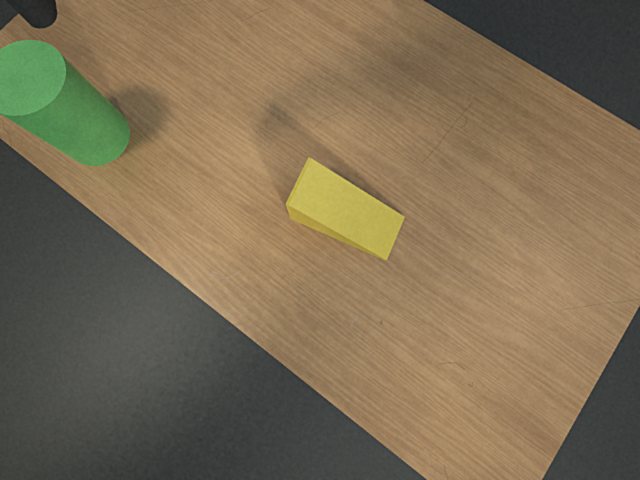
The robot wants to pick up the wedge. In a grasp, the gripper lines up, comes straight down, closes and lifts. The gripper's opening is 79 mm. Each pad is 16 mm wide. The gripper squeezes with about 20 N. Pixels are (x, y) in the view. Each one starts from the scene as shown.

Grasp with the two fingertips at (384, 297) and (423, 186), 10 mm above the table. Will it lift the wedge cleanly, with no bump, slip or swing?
No

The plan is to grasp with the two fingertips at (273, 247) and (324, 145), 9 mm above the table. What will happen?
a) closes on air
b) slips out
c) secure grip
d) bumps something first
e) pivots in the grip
c

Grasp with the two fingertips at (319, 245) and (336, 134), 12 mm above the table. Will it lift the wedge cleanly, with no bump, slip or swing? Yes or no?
Yes
